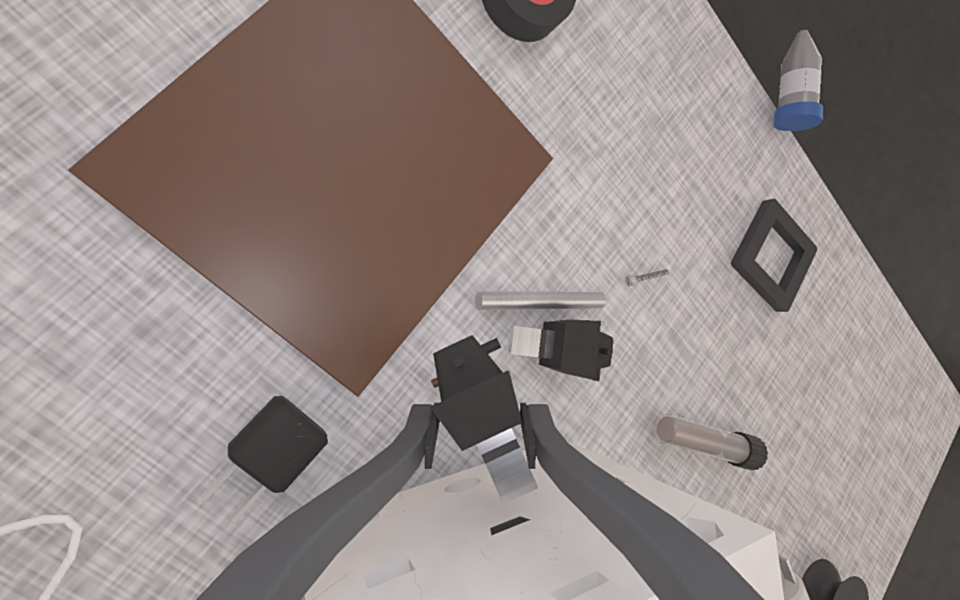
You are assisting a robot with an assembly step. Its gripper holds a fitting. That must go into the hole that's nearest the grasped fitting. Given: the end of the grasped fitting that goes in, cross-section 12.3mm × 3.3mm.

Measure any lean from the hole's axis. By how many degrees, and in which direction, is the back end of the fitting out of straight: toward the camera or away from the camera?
13.3°, away from the camera
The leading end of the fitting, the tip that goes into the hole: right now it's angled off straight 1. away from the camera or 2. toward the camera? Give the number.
2
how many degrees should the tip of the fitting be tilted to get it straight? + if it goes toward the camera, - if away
-13.3°
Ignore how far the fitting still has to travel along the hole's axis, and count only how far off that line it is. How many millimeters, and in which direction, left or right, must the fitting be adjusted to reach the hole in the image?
5.5 mm, left
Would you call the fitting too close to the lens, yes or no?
No
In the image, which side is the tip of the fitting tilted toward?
Right
